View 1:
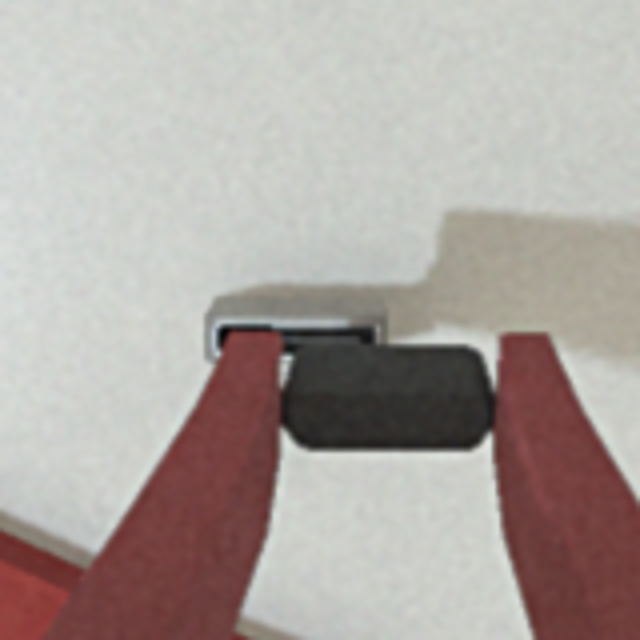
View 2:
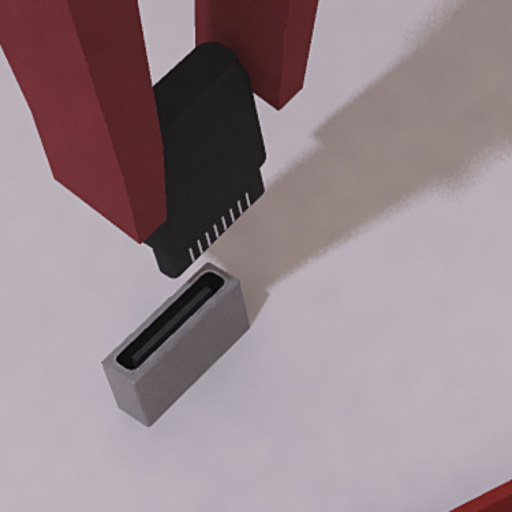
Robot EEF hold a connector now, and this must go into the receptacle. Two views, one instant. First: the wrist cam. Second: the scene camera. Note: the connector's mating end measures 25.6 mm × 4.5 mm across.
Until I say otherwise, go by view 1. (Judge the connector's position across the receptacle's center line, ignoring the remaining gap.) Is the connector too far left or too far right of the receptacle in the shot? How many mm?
Right, 14 mm

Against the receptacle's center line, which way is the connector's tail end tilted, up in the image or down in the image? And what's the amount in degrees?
0°

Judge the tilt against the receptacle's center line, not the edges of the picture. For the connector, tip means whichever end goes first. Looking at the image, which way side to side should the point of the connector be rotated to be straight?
Left

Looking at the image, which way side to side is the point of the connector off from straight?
Right
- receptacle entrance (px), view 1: (296, 340)
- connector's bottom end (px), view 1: (388, 358)
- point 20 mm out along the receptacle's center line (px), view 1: (291, 371)
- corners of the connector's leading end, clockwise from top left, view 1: (304, 343), (473, 344), (472, 372), (303, 371)
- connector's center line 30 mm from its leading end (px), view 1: (388, 415)
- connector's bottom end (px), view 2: (213, 230)
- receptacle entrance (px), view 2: (171, 320)
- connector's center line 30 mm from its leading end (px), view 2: (178, 108)
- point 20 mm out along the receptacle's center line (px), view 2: (149, 247)
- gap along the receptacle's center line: 11 mm
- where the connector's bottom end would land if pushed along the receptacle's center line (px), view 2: (222, 271)
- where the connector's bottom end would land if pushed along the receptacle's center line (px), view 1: (385, 341)

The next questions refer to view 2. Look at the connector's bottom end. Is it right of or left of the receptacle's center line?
right

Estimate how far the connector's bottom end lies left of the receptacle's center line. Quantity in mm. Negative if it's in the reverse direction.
-12
